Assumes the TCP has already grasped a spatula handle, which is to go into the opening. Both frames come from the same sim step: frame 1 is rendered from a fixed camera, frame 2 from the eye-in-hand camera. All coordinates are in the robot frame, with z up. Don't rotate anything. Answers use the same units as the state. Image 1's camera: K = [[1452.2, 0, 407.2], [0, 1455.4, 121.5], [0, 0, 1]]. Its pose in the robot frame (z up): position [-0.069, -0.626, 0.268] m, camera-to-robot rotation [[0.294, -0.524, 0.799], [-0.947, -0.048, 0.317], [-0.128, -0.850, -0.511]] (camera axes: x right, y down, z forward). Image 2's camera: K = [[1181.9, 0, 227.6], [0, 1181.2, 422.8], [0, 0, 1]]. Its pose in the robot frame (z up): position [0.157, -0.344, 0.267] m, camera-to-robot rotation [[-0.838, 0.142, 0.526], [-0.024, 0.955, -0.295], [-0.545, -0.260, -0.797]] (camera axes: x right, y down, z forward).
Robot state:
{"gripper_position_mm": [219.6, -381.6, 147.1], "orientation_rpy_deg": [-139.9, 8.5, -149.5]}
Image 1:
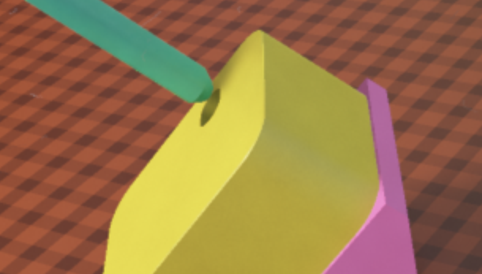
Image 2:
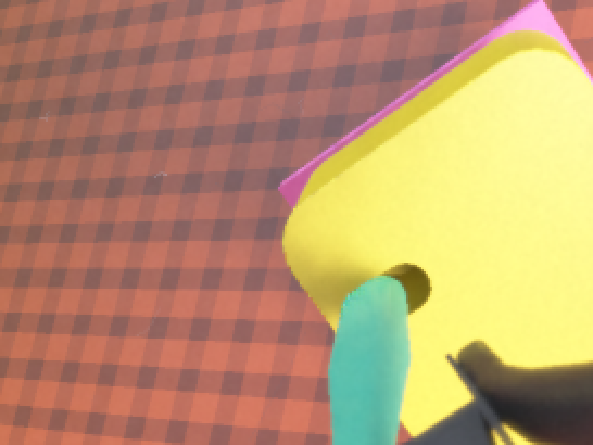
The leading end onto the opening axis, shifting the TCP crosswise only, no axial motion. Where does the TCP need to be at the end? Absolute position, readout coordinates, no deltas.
[215.2, -382.1, 145.9]
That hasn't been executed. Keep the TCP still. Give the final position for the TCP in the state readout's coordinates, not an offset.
[219.6, -381.6, 147.1]
